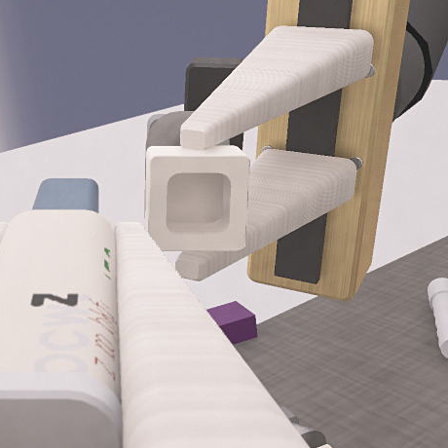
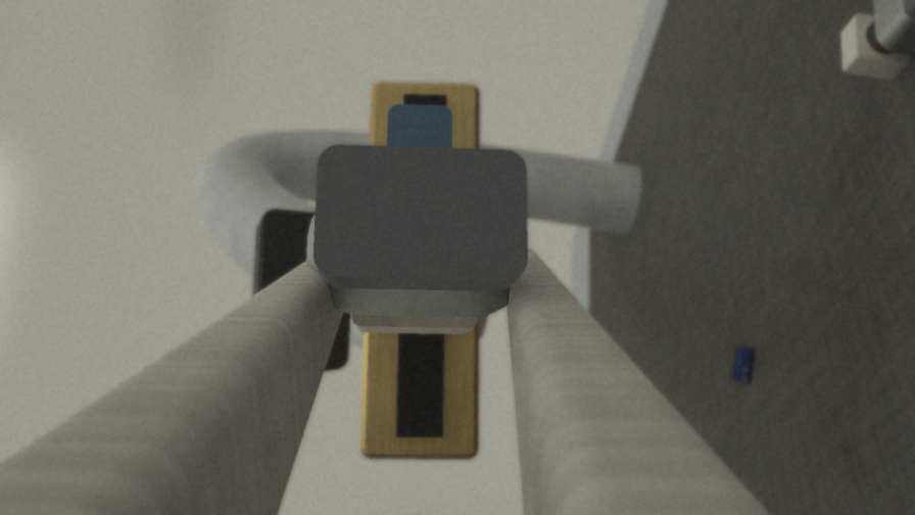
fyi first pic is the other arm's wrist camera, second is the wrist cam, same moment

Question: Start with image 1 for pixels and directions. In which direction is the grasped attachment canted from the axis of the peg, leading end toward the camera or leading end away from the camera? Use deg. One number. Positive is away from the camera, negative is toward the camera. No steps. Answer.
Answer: -2.1

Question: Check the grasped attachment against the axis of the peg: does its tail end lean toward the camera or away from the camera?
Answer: away

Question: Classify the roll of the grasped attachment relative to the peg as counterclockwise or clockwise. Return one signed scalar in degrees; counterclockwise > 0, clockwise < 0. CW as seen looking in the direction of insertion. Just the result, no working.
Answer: 0.0
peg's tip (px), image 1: (69, 207)
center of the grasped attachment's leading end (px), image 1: (198, 204)
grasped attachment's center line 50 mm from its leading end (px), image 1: (177, 163)
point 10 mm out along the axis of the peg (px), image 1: (71, 195)
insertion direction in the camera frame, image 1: [0.00, 0.32, -0.95]
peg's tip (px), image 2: (419, 135)
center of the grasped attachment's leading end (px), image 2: (414, 276)
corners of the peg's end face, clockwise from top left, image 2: (387, 103), (452, 105), (452, 167), (386, 166)
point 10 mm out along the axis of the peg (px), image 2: (419, 117)
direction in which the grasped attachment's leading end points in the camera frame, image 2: [-0.07, 0.19, 0.98]
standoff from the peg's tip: 0.6 mm
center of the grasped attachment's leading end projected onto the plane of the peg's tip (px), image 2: (414, 276)
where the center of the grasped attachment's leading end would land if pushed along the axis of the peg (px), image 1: (198, 205)
